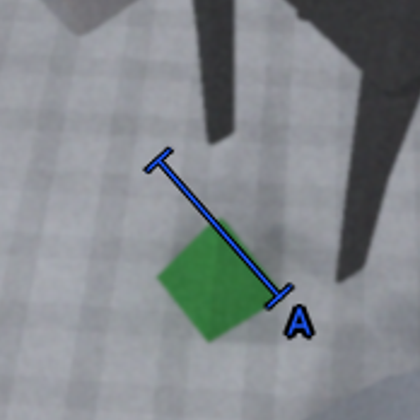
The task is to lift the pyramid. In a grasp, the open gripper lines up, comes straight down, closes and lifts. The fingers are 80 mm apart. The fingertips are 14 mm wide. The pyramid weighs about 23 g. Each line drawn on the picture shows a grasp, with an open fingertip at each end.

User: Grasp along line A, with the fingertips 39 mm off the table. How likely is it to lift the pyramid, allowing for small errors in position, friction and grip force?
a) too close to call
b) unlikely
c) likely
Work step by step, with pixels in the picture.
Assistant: Open fingertips: (158, 160) and (279, 296)
Way in: clear.
The fingers overlap it by 3 mm from their tips.
Width at the pads: 8 mm
Once gripped, the pads press on it about 20° from head-on.
Weight: about 23 g
Center of mass: (219, 269), 0 mm horizontally from the middle of where it's gripped
The pads can hold that.
Answer: c
